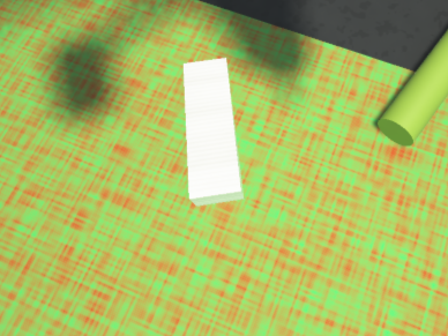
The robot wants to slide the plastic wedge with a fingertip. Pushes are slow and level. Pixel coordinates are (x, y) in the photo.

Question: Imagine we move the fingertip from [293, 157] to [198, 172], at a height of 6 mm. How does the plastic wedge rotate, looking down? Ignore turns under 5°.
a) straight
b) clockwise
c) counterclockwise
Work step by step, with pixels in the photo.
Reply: In the photo, it goes mostly left.
The center of mass is at [212, 142].
The push's line passes below the center of mass.
Pushing left, below the center of mass, turns it clockwise.
Answer: b
